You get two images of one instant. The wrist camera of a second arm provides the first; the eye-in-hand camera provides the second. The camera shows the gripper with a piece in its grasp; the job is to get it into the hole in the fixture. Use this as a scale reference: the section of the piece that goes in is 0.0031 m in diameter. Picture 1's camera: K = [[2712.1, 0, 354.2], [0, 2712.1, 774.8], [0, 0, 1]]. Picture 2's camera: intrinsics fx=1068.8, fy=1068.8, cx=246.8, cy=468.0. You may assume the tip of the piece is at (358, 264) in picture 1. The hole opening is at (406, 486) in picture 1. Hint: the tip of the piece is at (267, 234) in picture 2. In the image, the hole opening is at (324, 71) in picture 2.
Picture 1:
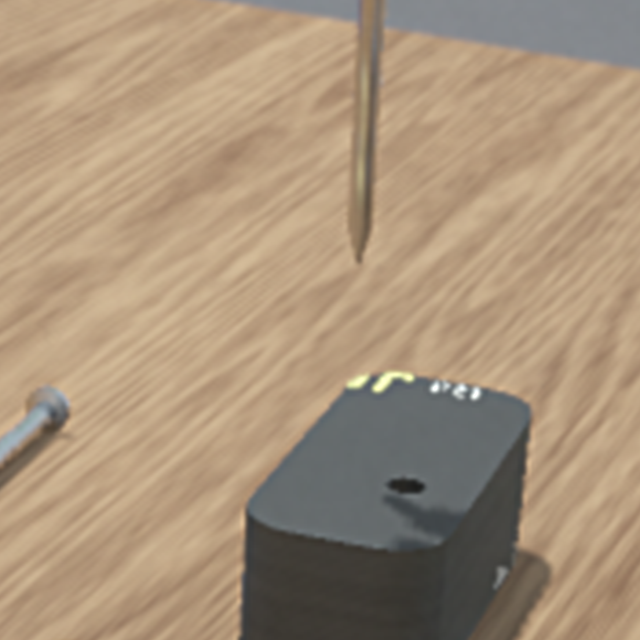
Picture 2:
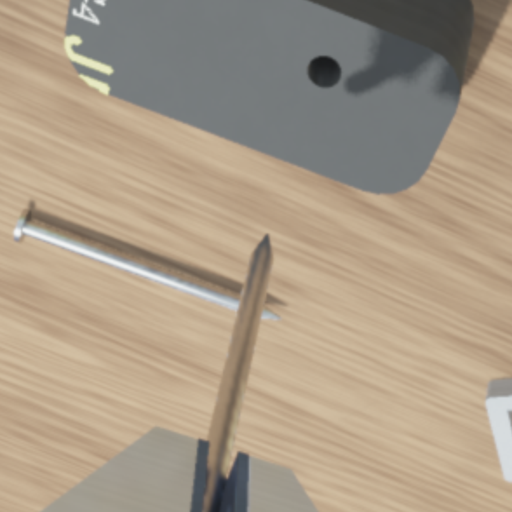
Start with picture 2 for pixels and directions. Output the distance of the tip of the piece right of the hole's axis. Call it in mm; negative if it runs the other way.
-0.3
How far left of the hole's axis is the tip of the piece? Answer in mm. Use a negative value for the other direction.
0.3
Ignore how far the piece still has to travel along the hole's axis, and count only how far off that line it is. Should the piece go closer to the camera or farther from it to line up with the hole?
Closer
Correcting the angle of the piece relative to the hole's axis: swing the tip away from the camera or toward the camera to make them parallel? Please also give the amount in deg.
0°
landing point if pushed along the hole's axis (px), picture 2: (305, 119)
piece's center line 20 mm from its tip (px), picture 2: (242, 344)
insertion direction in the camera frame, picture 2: [0.22, -0.76, 0.61]
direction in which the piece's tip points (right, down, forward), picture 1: [-0.05, 0.84, 0.54]
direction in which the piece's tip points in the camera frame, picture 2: [0.16, -0.78, 0.60]
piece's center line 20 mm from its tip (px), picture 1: (366, 100)
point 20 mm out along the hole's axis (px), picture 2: (296, 155)
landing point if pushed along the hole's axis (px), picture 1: (342, 474)
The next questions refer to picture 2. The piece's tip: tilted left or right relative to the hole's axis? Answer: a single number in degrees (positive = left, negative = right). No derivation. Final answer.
4
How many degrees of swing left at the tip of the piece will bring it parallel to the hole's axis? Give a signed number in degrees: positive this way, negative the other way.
-4
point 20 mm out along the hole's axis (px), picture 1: (419, 330)
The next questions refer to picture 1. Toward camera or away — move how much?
2.1 mm toward the camera.
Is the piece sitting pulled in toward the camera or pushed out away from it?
Pushed out away from the camera, 2.1 mm.
